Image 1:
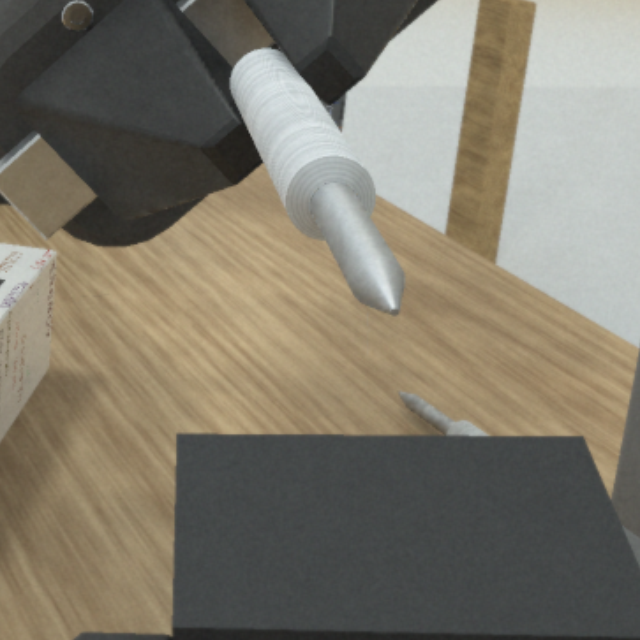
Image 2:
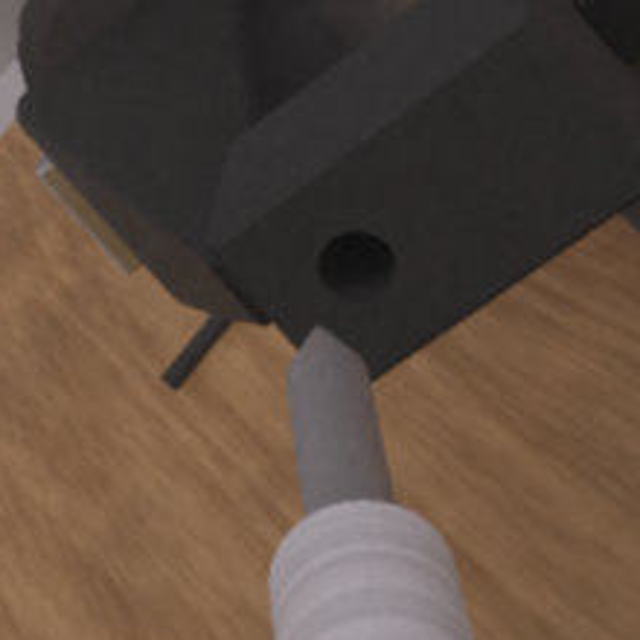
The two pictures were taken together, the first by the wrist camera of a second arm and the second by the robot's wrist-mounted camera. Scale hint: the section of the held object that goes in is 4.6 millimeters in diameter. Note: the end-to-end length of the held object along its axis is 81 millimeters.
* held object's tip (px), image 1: (395, 312)
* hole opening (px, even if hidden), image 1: (462, 522)
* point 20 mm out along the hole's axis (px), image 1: (424, 381)
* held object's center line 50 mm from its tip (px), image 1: (299, 144)
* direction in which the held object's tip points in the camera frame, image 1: [-0.02, 0.33, -0.95]
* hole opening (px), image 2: (357, 266)
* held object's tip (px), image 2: (318, 332)
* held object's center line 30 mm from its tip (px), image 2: (362, 581)
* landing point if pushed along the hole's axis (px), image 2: (336, 195)
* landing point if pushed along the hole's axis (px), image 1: (433, 462)
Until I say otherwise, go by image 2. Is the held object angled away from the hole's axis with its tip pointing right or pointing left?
left
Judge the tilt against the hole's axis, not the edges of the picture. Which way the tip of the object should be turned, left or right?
It should be turned to the right.
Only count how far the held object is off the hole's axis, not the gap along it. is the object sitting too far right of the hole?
no
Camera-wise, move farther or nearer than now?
Farther
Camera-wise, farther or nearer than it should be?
Nearer
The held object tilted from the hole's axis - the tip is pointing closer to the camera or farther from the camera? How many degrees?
farther, 1 degree
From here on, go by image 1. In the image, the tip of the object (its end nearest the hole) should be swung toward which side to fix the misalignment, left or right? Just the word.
left
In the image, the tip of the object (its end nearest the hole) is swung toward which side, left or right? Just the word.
right
